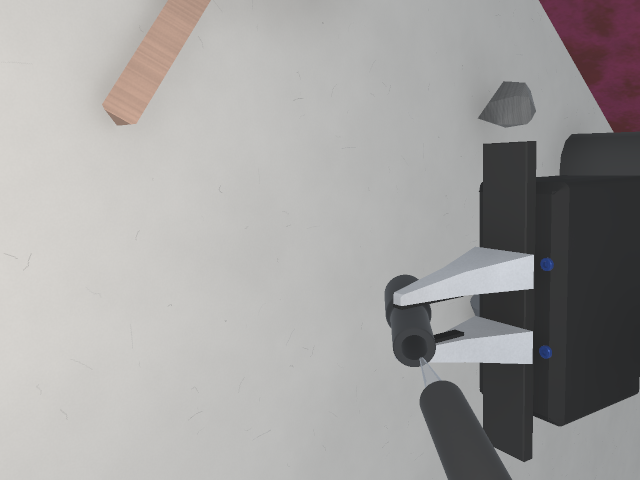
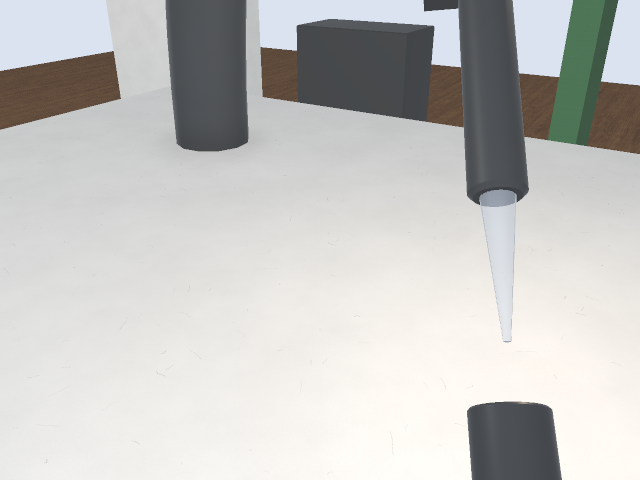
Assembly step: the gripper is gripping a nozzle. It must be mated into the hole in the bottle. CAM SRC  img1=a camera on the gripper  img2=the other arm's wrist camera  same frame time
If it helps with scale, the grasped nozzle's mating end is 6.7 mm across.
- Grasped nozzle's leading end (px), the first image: (421, 359)
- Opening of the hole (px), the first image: (414, 347)
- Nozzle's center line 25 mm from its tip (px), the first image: (439, 395)
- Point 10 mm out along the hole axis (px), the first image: (416, 359)
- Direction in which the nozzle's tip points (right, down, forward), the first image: [0.00, -0.17, 0.98]
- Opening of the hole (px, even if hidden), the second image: (508, 408)
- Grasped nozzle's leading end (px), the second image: (507, 341)
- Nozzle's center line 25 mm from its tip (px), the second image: (498, 208)
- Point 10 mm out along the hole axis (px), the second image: (502, 349)
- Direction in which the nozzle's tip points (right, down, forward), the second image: [-0.05, 0.94, -0.34]
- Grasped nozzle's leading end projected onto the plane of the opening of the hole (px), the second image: (514, 407)
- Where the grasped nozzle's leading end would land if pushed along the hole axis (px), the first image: (419, 345)
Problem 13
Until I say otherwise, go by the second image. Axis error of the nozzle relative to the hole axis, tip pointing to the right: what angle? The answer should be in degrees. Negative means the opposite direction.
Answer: -2.3
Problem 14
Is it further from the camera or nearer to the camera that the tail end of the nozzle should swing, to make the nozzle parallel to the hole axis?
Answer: Further
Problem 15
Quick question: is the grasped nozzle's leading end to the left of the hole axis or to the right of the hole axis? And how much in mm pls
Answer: 1 mm right
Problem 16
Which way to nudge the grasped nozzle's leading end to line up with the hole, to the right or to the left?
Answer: Left
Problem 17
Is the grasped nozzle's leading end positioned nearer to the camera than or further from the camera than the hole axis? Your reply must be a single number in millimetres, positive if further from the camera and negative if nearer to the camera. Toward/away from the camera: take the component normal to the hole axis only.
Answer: -1
